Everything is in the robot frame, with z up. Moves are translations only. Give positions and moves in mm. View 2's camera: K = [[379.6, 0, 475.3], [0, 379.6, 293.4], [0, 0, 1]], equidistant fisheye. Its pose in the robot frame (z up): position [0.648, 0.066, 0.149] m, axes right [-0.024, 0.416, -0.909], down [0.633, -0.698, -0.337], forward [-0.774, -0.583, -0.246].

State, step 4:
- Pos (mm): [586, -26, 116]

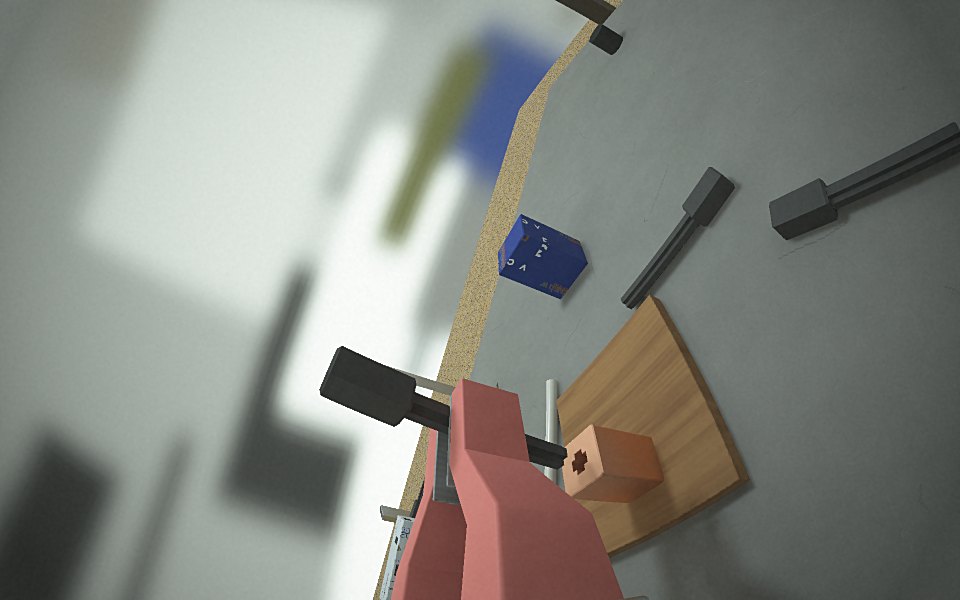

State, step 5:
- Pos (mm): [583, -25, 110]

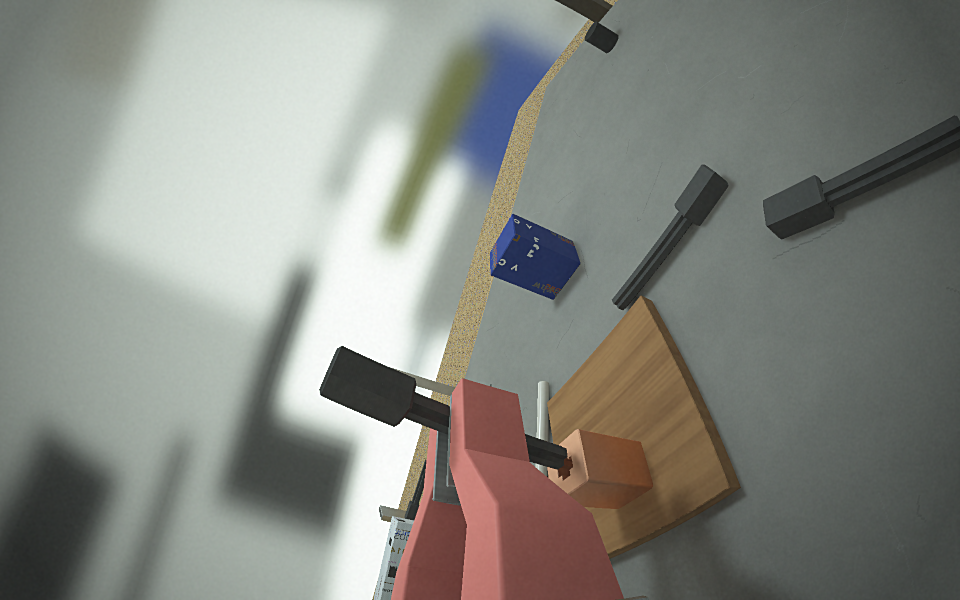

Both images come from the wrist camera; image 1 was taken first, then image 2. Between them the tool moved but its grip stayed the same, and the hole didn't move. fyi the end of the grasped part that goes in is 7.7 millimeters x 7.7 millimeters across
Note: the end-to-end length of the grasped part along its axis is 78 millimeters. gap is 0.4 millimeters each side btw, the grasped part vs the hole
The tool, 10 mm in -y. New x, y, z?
[583, -35, 110]
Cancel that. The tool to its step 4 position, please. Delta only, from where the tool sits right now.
[3, -1, 6]
